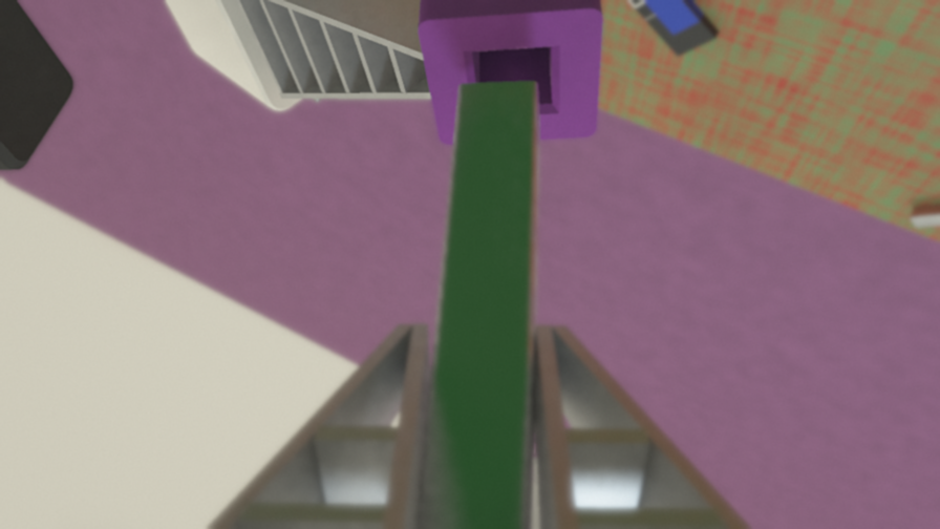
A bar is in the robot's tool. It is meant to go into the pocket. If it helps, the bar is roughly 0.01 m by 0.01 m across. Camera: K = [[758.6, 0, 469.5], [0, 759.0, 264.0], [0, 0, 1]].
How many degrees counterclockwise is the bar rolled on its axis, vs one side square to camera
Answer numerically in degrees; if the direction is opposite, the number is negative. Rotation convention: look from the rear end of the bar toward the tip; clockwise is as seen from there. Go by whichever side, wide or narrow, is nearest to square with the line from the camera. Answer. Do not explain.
+6
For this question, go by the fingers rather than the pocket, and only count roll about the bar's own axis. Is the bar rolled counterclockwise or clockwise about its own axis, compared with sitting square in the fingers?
Counterclockwise
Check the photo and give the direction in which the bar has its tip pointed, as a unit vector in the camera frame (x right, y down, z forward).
[0.06, -0.85, 0.52]
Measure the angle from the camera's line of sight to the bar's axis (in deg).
47 deg
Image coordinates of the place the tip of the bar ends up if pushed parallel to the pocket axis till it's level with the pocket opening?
(500, 67)
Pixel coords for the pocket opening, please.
(513, 83)
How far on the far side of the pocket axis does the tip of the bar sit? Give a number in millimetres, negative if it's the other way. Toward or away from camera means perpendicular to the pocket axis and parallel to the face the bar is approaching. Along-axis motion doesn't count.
-3.1
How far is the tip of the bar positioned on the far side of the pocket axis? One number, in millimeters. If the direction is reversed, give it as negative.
-3.1
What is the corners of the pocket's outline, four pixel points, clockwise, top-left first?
(471, 57), (551, 51), (552, 108), (478, 113)
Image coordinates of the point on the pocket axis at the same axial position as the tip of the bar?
(514, 126)
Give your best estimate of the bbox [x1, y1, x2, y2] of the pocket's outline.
[471, 51, 552, 113]
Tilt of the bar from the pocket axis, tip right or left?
Right
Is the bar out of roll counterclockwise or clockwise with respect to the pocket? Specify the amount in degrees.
0 deg
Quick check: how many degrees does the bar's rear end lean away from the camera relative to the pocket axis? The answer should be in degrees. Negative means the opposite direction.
+1
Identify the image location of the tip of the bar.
(500, 110)
